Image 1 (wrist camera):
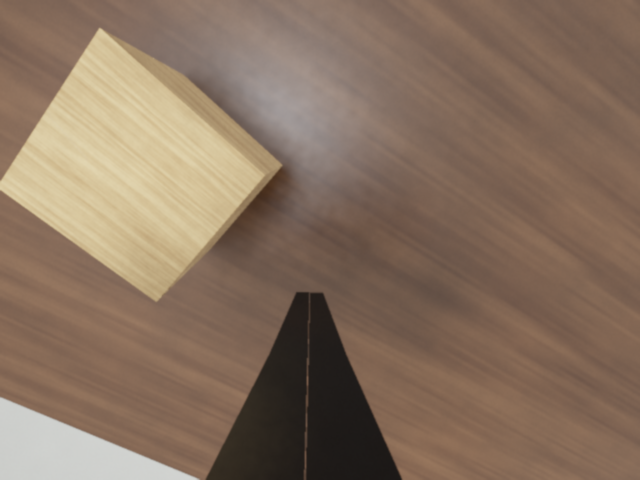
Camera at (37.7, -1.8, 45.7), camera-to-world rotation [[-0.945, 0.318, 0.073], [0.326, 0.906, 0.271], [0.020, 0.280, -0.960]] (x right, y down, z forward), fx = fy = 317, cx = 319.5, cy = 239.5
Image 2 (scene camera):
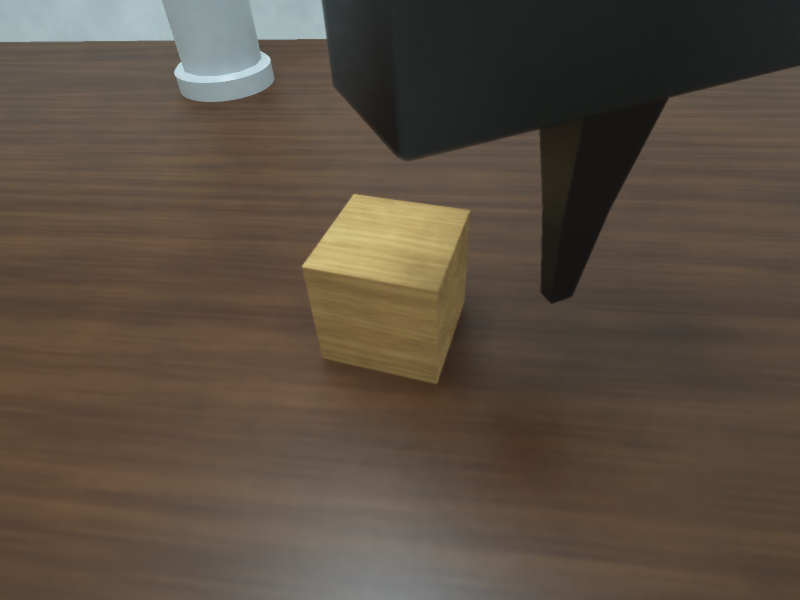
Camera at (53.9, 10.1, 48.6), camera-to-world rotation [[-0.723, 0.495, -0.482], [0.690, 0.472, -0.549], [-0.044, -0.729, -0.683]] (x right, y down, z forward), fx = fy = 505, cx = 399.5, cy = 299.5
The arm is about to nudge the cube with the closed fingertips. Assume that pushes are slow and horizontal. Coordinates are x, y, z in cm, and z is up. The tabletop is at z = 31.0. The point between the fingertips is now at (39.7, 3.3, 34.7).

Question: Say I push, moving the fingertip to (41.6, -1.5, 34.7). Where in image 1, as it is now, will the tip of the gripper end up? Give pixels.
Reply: (210, 196)

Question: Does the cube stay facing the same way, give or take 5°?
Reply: No

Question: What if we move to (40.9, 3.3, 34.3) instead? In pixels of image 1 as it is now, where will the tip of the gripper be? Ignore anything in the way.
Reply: (281, 302)

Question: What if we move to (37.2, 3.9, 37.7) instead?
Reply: (396, 334)
